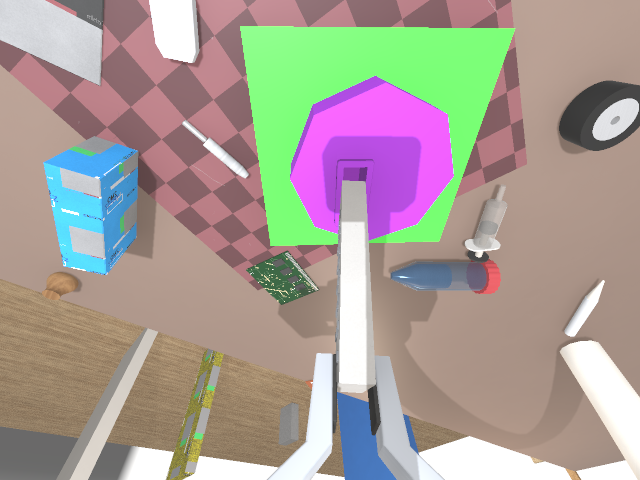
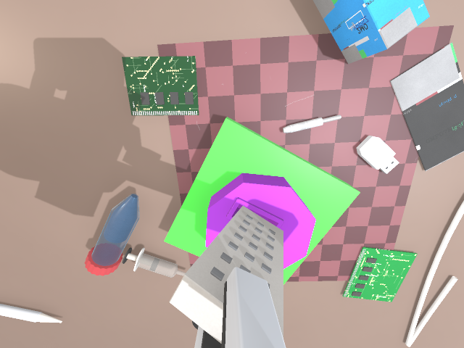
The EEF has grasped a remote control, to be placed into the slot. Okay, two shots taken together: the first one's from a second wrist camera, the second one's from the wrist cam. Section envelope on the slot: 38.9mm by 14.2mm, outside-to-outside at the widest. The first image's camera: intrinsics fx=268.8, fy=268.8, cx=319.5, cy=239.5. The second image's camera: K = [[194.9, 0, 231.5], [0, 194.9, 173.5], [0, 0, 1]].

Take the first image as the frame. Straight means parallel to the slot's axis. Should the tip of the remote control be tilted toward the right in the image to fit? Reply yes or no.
no
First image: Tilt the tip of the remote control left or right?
Left
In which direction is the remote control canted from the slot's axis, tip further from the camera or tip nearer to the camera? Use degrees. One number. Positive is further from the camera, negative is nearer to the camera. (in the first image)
-16
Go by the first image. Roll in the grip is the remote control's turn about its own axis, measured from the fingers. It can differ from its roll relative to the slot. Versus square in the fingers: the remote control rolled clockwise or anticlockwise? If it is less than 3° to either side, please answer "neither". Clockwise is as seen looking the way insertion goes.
neither
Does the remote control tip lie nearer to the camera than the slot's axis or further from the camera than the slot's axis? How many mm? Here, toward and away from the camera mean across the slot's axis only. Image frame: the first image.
Nearer, 2 mm
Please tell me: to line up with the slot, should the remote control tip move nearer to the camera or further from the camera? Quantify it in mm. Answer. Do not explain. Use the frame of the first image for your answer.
Further, 2 mm
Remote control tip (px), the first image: (350, 203)
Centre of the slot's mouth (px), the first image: (353, 196)
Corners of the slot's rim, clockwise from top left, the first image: (343, 167), (367, 167), (361, 221), (340, 222)
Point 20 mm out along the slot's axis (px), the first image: (358, 213)
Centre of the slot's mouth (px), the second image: (255, 220)
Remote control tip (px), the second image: (258, 224)
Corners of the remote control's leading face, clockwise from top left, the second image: (242, 205), (283, 230), (274, 243), (235, 218)
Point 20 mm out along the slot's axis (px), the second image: (257, 234)
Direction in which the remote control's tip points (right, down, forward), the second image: [0.25, -0.08, 0.96]
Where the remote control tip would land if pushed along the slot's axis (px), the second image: (257, 218)
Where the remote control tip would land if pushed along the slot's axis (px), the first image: (348, 195)
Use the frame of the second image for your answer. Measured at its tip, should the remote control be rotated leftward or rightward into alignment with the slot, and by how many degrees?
Leftward, 10°
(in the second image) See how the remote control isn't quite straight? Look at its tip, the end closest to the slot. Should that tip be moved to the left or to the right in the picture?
Left
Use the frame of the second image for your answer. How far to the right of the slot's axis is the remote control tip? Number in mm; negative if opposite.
2
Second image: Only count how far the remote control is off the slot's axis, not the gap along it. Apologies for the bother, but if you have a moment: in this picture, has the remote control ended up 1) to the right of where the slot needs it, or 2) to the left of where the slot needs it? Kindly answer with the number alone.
1
